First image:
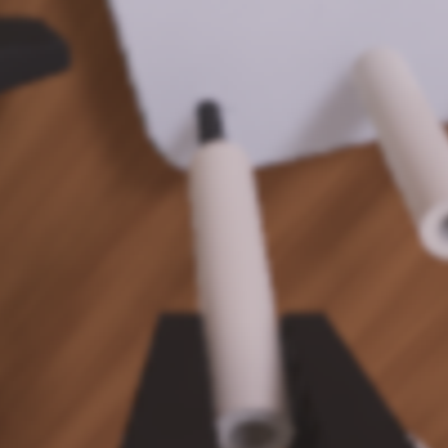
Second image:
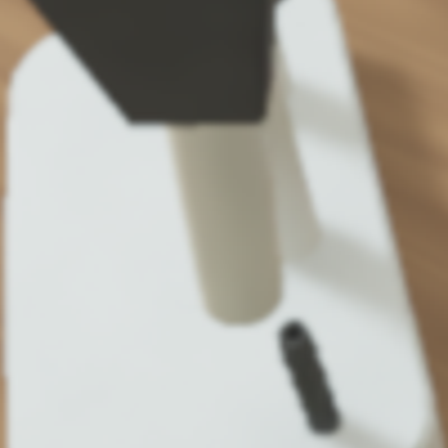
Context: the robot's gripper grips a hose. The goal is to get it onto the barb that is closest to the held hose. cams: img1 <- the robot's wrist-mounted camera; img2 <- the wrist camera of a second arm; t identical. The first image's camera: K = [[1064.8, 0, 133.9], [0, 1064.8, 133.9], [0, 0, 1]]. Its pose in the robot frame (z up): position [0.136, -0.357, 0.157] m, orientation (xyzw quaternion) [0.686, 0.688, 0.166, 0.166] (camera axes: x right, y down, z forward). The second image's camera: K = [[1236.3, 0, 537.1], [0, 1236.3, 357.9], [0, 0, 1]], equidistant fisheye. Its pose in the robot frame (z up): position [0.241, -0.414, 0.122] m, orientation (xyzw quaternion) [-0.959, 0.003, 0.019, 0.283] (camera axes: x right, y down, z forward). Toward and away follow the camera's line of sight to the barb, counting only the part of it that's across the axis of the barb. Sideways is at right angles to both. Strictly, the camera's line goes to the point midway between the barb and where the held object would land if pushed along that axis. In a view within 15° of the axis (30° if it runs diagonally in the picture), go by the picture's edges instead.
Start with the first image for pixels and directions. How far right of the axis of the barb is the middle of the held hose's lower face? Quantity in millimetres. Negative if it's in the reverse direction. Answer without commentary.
0.5
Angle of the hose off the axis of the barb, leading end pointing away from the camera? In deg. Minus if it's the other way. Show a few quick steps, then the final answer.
Leading end at (219, 165)
30 mm back along its center line: (237, 318)
If it were straight, that would be at (237, 292)
The difference has a component of 27.6 px away from the camera
At about 7.06 px/mm, that's 27.6 / 7.06 = 3.9 mm
Its back end leans asin(3.9 / 30) = 7° that way, so its leading end points towards the camera
Final answer: -7
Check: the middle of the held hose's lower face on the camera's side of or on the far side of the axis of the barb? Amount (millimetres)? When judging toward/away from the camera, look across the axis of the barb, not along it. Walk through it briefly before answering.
The first image: leading end at (219, 165), barb at (215, 164)
The second image: leading end at (242, 293), barb at (292, 332)
Let g be the gap along the axis, d the offset away from the first image's camera, and s the offset to the right in the first image
s ≈ 0.5 mm
In the first image it looks 0.2 mm out along the axis: 0.49 g + 0.87 d = 0.2
In the second image it looks 5.2 mm out along the axis: 0.59 g - 0.19 d + 0.78 s = 5.2
Solving: g = 7.0 mm, d = -3.7 mm
Final answer: Camera's side, 3.7 mm
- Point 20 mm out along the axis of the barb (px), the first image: (226, 238)
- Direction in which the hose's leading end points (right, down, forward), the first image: [-0.01, -0.57, 0.82]
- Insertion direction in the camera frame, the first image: [0.00, -0.46, 0.89]
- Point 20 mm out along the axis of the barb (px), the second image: (248, 206)
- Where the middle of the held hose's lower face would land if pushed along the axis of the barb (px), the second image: (258, 333)
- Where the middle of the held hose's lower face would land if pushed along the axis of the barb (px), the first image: (215, 142)
